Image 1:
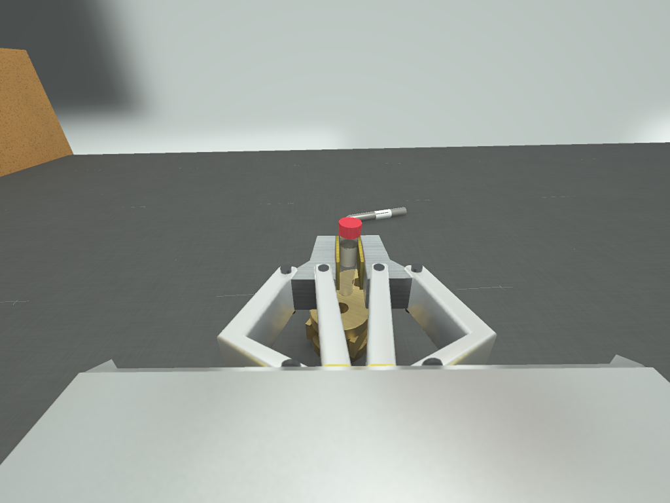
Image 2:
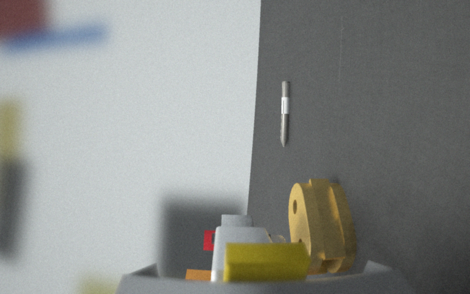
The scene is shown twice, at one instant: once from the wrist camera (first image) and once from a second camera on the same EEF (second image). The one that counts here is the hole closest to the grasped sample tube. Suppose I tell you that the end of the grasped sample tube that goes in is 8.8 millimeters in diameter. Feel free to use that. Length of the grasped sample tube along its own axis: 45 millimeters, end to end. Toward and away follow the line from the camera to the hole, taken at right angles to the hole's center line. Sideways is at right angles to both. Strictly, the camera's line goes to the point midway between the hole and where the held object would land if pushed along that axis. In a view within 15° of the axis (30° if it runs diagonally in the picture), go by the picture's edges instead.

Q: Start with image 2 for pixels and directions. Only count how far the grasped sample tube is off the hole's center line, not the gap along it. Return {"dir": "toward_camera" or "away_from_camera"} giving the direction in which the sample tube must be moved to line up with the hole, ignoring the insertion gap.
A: {"dir": "away_from_camera"}

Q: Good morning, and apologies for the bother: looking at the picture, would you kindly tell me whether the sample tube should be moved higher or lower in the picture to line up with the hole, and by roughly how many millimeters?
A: Lower, by 3 mm

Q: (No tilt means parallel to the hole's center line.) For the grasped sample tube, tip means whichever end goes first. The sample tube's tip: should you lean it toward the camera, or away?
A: toward

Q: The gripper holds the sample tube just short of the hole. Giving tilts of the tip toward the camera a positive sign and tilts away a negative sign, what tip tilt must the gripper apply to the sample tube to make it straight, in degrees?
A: +3.6°

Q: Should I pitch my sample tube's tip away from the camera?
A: No.
